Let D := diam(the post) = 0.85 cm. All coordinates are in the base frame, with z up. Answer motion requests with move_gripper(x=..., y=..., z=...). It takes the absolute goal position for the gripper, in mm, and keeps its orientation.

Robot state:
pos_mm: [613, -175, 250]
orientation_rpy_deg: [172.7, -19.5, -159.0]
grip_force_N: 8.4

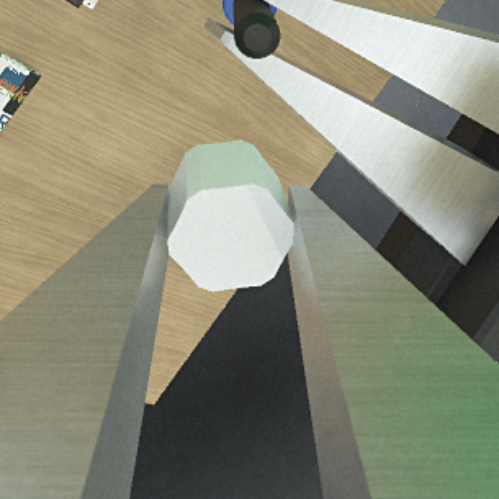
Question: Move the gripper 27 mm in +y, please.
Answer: move_gripper(x=613, y=-148, z=250)
